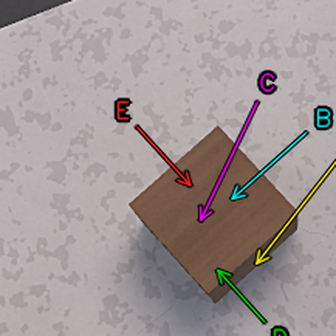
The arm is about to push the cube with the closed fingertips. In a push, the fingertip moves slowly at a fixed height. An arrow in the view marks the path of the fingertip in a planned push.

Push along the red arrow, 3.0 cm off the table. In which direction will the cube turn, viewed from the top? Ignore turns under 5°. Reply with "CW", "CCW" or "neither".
neither
